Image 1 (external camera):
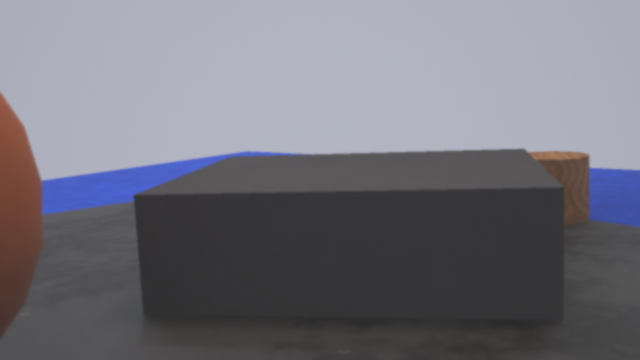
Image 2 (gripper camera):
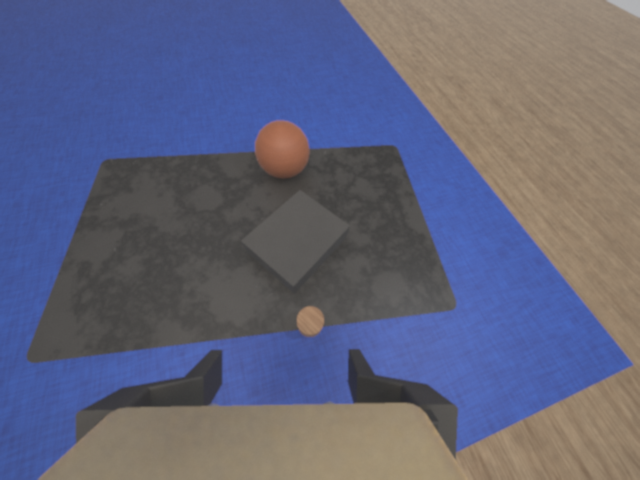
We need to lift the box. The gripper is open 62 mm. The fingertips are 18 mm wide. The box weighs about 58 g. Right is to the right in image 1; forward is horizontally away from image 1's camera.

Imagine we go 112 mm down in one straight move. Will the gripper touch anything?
No
